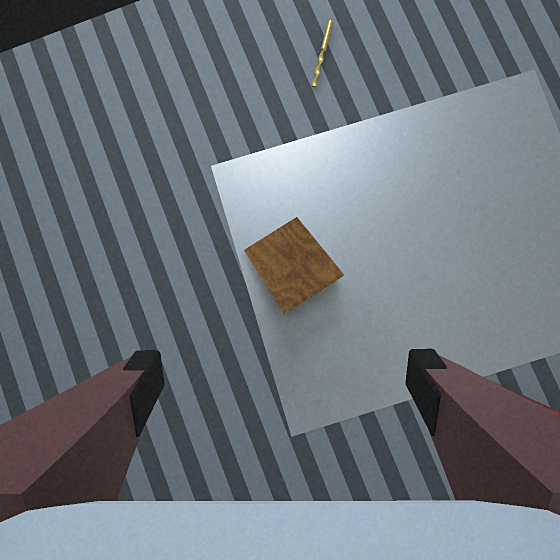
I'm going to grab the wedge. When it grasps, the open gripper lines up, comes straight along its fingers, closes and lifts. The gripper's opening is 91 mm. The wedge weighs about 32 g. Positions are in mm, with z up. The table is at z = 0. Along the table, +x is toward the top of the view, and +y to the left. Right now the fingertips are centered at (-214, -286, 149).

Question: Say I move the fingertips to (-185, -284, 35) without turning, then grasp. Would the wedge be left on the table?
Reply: Yes.

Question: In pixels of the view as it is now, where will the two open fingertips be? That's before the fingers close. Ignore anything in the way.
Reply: (214, 302) and (348, 301)

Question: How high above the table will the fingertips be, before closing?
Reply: 35 mm

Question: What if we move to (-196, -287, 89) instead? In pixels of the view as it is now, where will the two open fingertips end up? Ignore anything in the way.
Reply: (202, 318) and (372, 317)

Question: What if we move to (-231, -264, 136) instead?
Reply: (117, 406) and (343, 405)
